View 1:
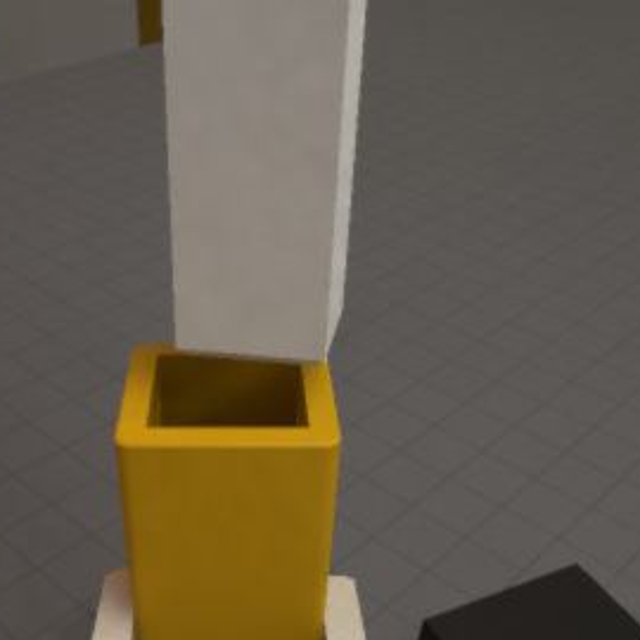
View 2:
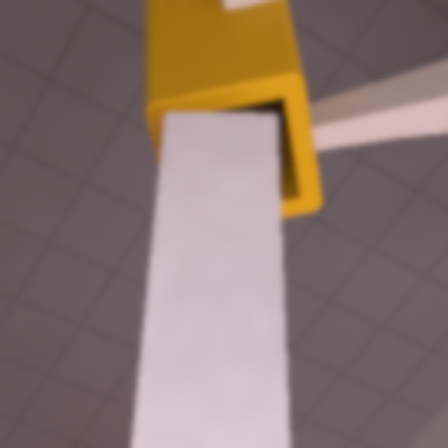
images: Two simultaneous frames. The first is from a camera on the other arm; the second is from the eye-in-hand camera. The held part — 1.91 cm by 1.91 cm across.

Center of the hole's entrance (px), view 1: (228, 388)
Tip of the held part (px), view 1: (263, 336)
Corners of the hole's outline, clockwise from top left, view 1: (157, 354), (300, 354), (309, 427), (145, 427)
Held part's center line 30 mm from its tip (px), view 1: (269, 82)
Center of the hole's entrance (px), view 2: (237, 160)
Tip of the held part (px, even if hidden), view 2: (220, 159)
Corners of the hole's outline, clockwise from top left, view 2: (169, 121), (284, 96), (301, 197), (193, 219)
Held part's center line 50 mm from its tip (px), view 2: (215, 336)
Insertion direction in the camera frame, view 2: [-0.04, -0.73, 0.69]
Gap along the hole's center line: 6.5 mm
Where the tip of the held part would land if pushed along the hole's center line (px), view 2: (218, 140)
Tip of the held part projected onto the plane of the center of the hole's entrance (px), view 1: (262, 380)
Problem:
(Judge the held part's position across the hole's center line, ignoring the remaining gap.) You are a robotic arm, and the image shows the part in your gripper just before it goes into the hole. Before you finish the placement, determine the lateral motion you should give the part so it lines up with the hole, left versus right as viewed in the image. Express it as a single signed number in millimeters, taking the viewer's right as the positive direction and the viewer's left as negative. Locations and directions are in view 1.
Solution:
-4.7 mm
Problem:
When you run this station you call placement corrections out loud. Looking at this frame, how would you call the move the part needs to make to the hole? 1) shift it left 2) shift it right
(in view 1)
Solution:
1
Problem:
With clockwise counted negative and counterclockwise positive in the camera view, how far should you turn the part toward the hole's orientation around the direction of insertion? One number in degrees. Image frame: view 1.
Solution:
+12°
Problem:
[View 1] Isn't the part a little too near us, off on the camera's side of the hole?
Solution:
No
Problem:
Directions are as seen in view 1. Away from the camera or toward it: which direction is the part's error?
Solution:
Away from the camera.
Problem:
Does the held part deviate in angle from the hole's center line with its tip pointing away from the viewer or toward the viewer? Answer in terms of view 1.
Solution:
Toward
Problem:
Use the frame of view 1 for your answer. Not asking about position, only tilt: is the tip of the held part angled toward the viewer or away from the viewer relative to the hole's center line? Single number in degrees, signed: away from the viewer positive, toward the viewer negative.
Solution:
-4
